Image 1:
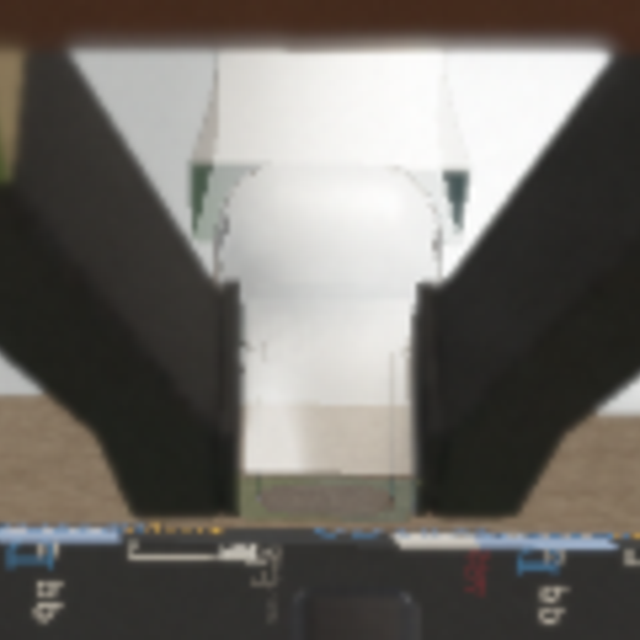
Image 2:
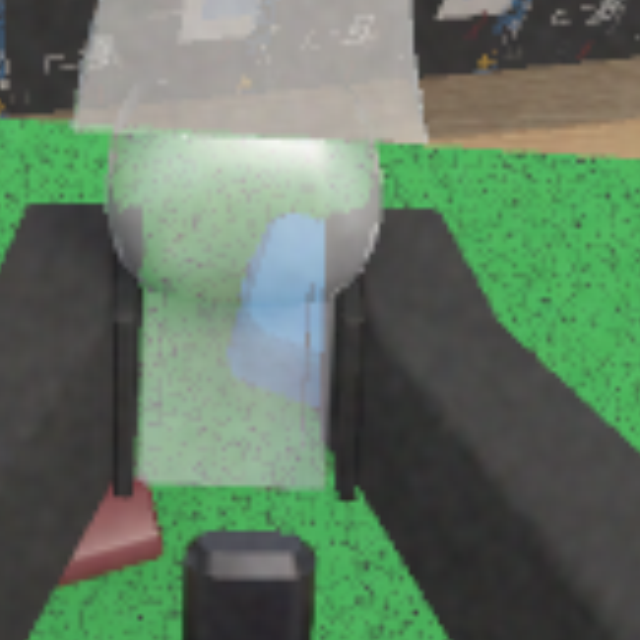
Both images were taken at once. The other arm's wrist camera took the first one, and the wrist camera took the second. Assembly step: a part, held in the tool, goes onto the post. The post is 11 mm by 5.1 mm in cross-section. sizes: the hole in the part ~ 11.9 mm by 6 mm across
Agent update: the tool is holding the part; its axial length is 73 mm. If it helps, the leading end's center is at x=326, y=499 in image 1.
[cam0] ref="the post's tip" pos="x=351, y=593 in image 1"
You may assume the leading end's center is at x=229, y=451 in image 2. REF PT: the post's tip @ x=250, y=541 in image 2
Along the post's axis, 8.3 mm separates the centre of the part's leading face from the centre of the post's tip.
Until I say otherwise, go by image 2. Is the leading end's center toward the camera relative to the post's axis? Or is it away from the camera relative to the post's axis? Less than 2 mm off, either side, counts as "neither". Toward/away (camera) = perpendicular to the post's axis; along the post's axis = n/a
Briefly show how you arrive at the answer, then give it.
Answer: Image 2: leading end at x=229, y=451, post at x=250, y=541
Image 1: leading end at x=326, y=499, post at x=351, y=593
Let g be the gap along the axis, d the offset away from image 2's camera, and s the offset to the right in image 2
s ≈ -2.0 mm
In image 2 it looks 6.4 mm out along the axis: 0.78 g + 0.62 d + 0.01 s = 6.4
In image 1 it looks 7.8 mm out along the axis: 0.93 g - 0.36 d = 7.8
Solving: g = 8.3 mm, d = -0.1 mm
Answer: neither
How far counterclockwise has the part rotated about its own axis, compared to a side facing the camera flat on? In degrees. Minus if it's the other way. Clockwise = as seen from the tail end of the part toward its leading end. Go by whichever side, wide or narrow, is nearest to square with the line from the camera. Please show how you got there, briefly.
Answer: Across its leading end, its midline runs from x=136, y=448 to x=322, y=454
Square to the camera, that would run from x=136, y=445 to x=322, y=457
So it's rolled about 3° counterclockwise
Answer: +3
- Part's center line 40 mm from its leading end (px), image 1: x=329, y=125
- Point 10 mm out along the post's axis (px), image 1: x=349, y=481
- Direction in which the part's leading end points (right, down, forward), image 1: [-0.01, 0.83, -0.56]
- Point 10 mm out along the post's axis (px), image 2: x=254, y=432
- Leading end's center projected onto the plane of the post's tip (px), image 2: x=226, y=541
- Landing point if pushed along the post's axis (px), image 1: x=327, y=592
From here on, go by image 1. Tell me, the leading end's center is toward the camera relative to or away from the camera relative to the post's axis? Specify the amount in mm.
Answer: Toward, 0.1 mm
